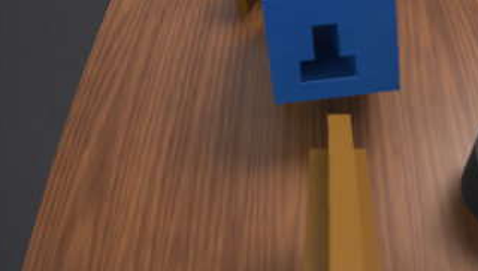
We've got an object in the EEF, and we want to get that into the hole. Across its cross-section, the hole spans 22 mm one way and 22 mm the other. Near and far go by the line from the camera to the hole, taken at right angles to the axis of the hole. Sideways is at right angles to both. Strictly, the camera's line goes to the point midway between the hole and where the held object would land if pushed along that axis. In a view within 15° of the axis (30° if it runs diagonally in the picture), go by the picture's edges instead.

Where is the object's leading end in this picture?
(338, 139)
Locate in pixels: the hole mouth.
(327, 52)
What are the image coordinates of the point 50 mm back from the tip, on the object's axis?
(342, 243)
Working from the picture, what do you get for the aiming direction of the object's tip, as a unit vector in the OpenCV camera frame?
[0.11, -0.46, 0.88]
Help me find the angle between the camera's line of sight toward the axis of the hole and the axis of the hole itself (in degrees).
17°
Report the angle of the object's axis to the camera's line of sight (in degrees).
32°
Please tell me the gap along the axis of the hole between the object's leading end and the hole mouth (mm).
34.9 mm
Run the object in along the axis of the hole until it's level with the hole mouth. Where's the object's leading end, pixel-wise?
(327, 102)
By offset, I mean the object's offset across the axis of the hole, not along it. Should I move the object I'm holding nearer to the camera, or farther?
I should move it nearer.
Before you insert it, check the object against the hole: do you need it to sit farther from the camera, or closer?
Closer
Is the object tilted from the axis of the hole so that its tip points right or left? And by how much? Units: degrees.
Right, 7°
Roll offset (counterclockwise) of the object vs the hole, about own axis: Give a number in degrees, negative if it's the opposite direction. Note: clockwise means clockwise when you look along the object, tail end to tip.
-5
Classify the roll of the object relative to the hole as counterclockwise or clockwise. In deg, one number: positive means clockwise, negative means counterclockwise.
5
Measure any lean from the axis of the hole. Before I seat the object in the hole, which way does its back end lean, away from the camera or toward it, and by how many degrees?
Away from the camera, by 4 degrees.
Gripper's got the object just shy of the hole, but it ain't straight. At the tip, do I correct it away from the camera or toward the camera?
Away
